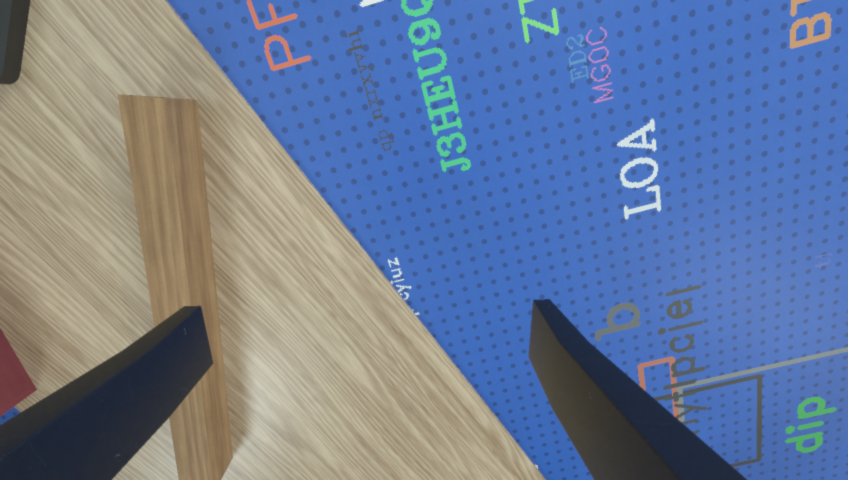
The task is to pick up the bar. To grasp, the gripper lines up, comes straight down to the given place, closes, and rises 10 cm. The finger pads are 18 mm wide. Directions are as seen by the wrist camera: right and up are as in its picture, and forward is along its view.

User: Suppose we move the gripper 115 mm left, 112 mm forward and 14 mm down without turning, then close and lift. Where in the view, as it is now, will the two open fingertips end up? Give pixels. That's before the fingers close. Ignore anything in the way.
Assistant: (114, 311) and (273, 308)

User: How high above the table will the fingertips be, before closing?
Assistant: 11 mm

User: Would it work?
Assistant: Yes
